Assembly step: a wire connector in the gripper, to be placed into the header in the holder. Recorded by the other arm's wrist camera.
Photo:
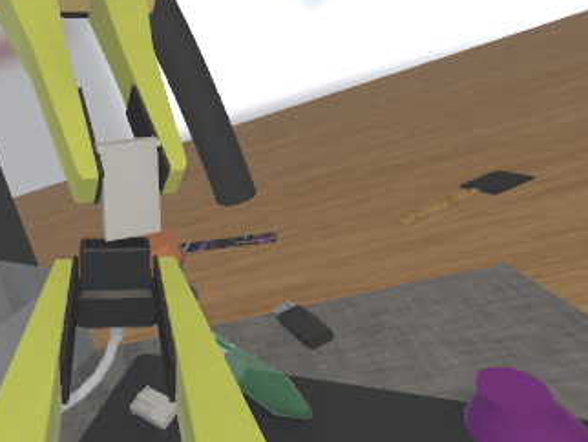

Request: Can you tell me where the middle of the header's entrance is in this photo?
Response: (114, 243)
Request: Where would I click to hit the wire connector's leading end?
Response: (132, 234)
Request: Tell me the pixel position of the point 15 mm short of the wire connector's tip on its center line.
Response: (129, 185)
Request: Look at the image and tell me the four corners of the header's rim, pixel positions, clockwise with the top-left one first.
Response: (85, 240), (143, 238), (145, 246), (84, 247)
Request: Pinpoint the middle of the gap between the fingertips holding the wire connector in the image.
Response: (132, 186)
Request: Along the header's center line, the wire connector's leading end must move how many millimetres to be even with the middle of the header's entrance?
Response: 3 mm
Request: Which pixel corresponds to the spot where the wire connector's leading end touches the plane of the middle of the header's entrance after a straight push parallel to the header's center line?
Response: (132, 242)
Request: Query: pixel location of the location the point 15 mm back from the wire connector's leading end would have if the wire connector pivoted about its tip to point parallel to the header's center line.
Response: (131, 184)
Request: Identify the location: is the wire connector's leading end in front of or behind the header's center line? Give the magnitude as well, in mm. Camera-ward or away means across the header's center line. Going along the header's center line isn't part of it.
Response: 0 mm
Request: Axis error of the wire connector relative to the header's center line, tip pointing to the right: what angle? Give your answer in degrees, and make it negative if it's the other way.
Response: 2
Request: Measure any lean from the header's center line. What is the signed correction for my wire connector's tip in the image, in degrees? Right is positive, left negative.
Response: -2°
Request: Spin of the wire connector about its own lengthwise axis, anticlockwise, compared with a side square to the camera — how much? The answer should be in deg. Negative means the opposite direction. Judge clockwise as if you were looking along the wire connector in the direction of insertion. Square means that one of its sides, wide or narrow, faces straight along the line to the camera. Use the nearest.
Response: 17
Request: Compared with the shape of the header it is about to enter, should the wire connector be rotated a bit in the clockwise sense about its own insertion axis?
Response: Yes
